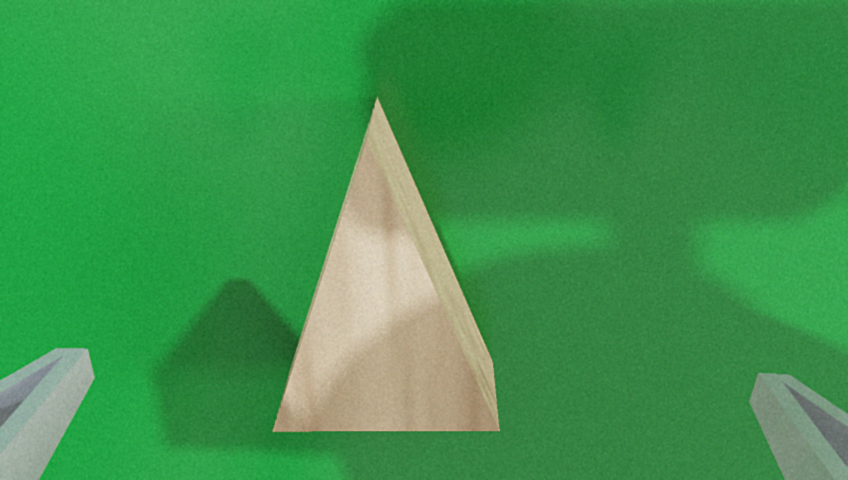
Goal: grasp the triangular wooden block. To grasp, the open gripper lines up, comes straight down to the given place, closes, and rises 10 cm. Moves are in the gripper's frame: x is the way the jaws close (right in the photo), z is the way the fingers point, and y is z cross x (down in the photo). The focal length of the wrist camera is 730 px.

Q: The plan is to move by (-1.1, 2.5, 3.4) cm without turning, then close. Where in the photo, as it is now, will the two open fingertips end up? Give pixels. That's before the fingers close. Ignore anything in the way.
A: (136, 353) and (580, 369)

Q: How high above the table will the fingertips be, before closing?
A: 0.7 cm

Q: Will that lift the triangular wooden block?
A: Yes
